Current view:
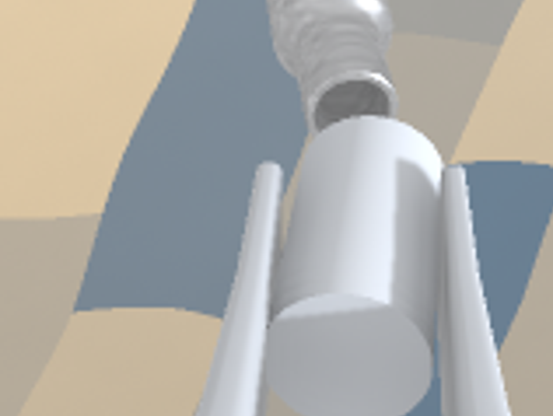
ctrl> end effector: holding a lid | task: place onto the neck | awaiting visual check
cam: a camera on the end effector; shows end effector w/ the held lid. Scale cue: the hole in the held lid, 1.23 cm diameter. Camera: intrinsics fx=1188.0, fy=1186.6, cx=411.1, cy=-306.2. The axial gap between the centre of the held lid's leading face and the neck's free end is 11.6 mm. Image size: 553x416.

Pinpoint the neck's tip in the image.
[352, 112]
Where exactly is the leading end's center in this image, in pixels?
[373, 173]
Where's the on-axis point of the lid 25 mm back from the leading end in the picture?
[346, 359]
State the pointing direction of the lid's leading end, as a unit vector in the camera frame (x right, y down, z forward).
[0.07, -0.32, 0.95]
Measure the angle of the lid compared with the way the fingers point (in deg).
6 degrees
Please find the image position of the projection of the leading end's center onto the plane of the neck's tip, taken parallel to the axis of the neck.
[357, 108]
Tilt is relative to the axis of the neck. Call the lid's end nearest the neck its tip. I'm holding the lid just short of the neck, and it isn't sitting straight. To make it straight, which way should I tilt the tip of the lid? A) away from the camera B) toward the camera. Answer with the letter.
B
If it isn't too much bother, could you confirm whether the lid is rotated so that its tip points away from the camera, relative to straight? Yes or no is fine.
Yes
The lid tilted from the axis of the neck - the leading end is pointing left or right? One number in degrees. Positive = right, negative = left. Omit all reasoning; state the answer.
15
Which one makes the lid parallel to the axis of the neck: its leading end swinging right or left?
Left
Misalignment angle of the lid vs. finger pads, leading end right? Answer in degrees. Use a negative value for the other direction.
5
